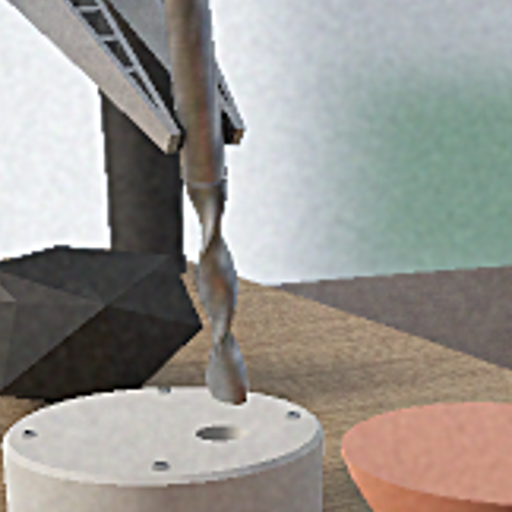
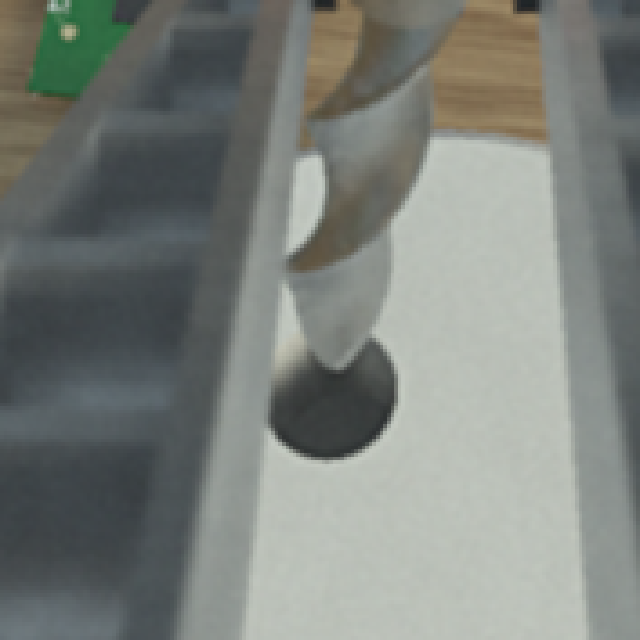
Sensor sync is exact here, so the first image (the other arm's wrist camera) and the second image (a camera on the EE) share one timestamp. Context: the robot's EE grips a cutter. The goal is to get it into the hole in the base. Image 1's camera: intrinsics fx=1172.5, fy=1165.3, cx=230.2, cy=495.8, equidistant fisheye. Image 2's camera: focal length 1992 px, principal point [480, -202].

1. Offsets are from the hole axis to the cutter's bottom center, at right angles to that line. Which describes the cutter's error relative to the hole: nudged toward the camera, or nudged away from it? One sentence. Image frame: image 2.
It's nudged away from the camera.
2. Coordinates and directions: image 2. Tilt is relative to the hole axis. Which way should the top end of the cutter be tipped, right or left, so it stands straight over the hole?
It should be tipped left.
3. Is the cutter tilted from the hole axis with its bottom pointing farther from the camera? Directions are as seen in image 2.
No
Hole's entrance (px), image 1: [221, 433]
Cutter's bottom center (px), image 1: [228, 398]
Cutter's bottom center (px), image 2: [323, 320]
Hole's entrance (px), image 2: [329, 390]
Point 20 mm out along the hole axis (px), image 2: [314, 335]
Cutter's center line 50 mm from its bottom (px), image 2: [384, 58]
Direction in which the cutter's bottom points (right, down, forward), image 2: [-0.16, 0.64, 0.75]
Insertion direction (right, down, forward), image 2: [0.01, 0.52, 0.85]
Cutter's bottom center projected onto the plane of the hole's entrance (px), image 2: [330, 350]
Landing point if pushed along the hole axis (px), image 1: [229, 436]
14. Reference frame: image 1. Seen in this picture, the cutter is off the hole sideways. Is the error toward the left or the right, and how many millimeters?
Toward the right, 2.1 mm
